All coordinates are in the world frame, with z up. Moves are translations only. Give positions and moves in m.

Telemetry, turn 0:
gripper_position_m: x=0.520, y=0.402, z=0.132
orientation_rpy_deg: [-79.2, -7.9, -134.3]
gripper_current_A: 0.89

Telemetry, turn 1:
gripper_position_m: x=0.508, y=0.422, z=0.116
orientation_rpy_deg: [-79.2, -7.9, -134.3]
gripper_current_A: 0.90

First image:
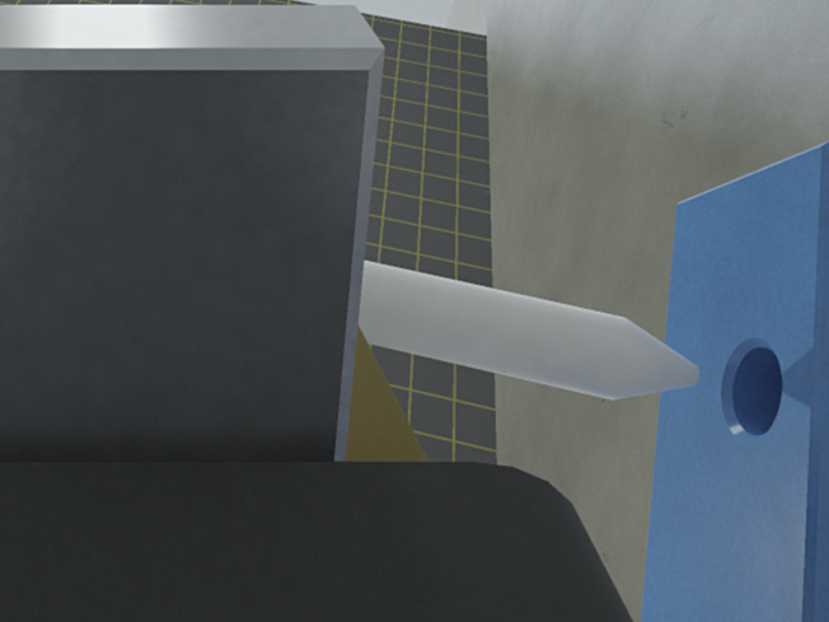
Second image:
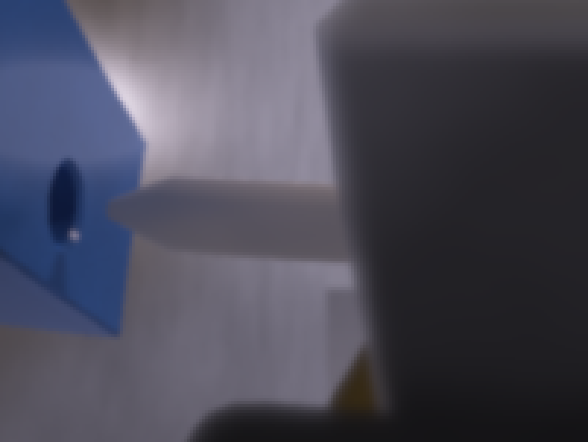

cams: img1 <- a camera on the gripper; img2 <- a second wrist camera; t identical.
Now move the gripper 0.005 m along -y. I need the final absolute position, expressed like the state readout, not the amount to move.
x=0.508, y=0.417, z=0.116

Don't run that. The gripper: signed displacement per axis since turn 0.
x=-0.012, y=0.020, z=-0.016

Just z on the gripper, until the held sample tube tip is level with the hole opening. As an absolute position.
x=0.508, y=0.422, z=0.109
